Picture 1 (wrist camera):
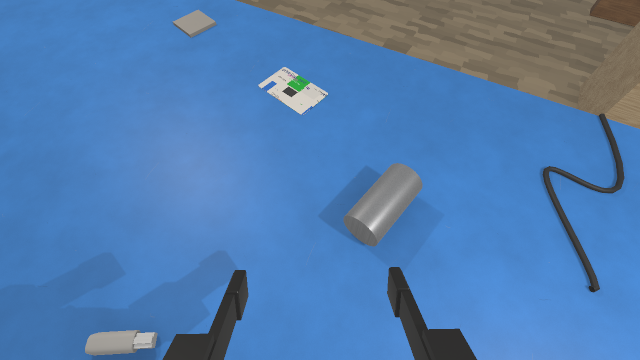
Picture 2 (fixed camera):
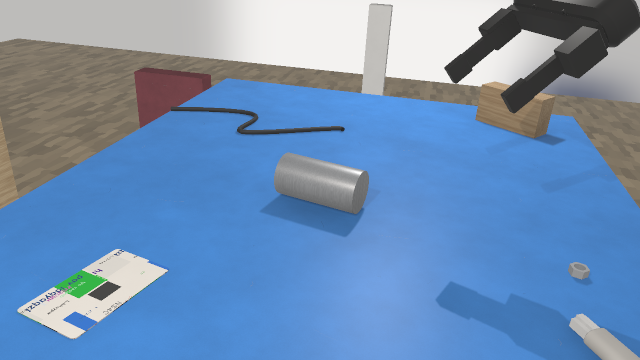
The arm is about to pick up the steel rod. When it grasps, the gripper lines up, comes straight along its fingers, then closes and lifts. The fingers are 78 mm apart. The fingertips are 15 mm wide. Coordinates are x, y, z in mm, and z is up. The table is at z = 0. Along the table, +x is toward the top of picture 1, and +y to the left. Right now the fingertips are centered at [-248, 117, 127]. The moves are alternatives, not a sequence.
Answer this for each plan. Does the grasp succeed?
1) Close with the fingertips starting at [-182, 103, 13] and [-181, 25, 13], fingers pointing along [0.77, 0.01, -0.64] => No
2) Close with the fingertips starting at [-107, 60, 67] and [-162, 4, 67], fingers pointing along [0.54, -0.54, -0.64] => No
